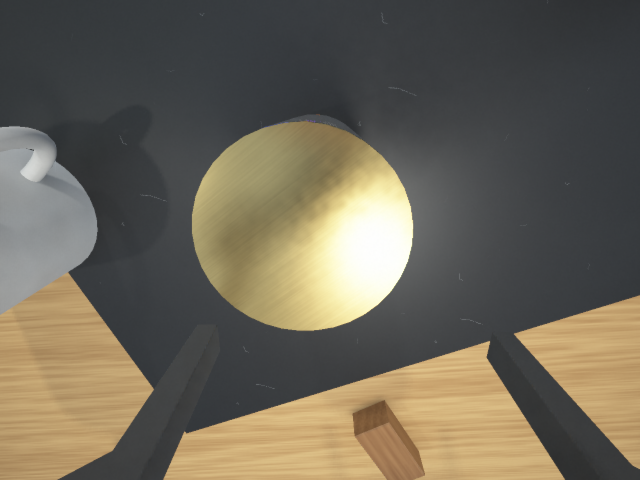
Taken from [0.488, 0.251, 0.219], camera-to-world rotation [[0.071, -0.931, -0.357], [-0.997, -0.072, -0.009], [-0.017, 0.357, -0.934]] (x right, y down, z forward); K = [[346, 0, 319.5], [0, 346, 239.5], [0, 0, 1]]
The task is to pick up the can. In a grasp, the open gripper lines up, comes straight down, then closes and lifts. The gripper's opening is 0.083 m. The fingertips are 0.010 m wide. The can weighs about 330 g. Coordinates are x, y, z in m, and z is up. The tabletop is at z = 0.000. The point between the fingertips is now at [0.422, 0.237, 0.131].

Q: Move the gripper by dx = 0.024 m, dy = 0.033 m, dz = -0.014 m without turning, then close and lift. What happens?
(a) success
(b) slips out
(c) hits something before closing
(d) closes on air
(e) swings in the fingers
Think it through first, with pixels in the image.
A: Open fingertips: [126, 243] and [385, 249]
Their height above the table: 0.117 m
Way in: a finger hits the can at [389, 240].
Answer: c

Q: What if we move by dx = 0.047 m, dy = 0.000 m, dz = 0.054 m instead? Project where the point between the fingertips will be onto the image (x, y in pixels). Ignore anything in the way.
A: [433, 296]

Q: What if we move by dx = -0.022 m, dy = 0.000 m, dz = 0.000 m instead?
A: [346, 397]
